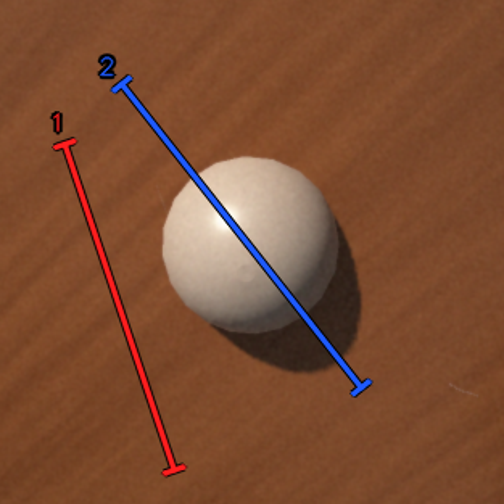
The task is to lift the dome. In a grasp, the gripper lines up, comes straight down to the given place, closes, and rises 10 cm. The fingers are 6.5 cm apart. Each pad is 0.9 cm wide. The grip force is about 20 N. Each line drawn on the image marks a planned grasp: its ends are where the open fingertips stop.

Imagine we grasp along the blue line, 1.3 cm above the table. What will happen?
It slips out of the fingers as they lift.
